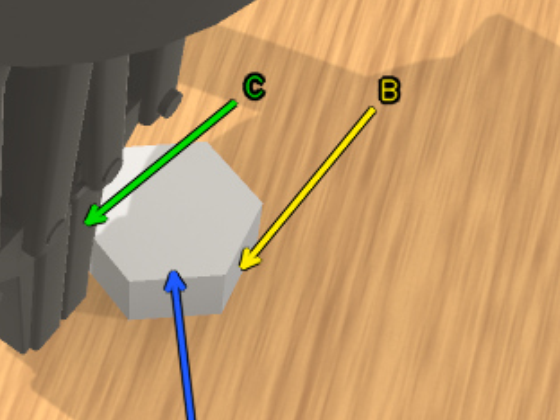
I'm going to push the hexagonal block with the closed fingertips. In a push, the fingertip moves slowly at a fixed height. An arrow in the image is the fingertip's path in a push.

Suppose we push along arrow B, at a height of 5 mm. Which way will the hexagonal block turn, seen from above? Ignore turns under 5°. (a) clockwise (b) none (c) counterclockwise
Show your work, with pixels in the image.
The push goes from (372, 110) to (243, 266).
In the image, it goes mostly down.
The center of mass is at (167, 230).
The push's line passes right of the center of mass.
Pushing down, right of the center of mass, turns it clockwise.
Answer: a
